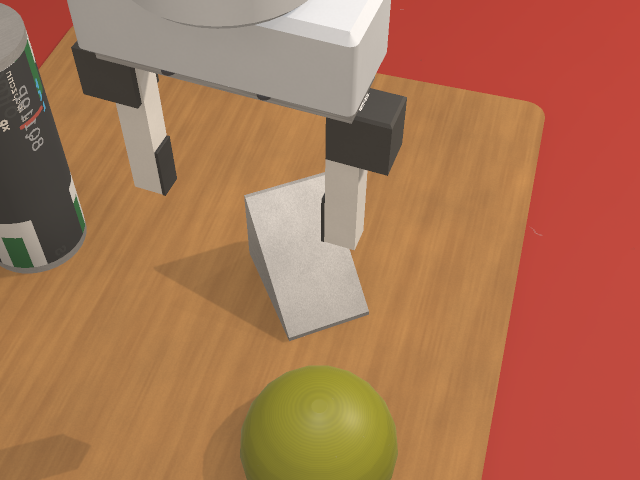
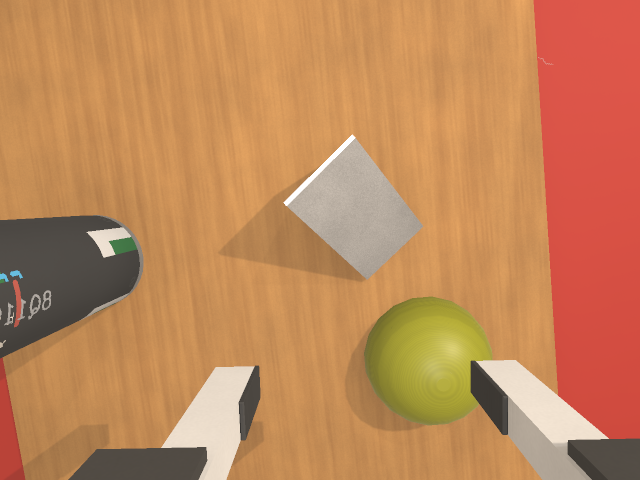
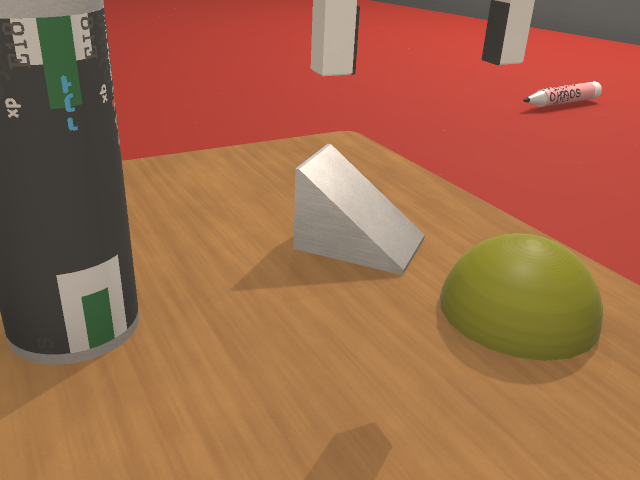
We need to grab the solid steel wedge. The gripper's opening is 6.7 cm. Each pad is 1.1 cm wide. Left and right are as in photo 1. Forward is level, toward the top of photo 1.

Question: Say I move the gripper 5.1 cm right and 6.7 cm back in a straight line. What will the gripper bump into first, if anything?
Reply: Nothing
